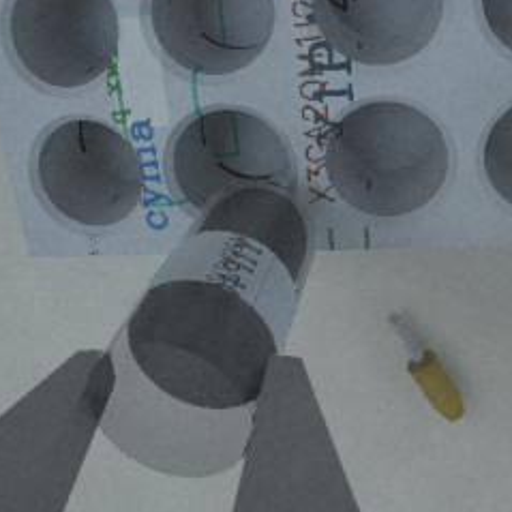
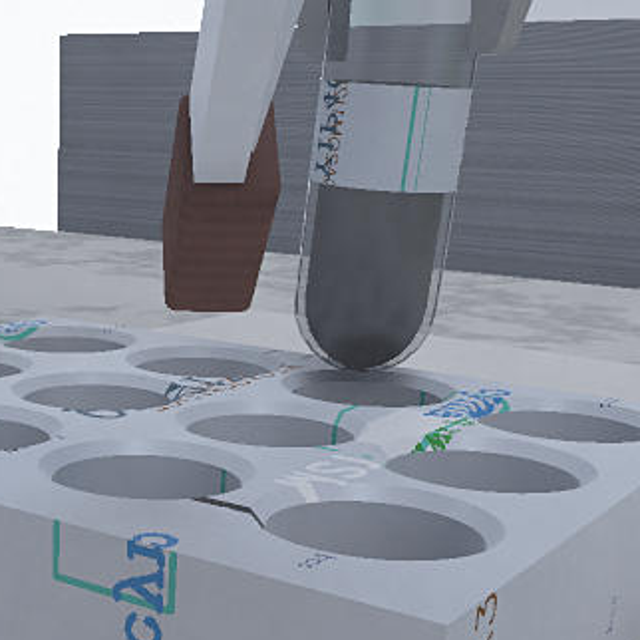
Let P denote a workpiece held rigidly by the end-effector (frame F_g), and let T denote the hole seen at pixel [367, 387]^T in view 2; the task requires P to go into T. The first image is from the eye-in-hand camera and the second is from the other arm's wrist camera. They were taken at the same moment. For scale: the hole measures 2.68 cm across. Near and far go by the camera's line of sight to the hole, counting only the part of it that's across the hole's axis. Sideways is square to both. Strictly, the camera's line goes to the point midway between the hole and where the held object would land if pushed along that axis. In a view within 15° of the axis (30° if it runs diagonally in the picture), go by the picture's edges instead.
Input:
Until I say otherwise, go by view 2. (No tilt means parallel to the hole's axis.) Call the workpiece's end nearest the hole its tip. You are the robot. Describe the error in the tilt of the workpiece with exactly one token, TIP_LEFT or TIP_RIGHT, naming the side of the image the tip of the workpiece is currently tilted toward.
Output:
TIP_LEFT

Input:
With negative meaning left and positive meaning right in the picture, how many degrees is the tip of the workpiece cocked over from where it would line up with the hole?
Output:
-3°

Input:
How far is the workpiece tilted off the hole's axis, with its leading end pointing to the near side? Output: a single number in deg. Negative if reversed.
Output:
-1

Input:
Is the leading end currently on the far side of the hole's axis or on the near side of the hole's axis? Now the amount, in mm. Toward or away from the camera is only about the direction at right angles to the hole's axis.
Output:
13 mm to the far side

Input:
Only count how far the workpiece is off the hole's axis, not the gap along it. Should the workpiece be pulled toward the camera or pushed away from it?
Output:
pulled
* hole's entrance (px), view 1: (228,170)
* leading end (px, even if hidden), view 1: (268,214)
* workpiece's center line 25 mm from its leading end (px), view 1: (240,268)
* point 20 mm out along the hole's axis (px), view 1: (207,208)
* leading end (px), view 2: (355,370)
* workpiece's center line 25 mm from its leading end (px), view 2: (374,237)
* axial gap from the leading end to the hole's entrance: 0 mm
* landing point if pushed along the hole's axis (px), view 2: (355,371)
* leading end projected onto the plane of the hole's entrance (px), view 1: (268,214)
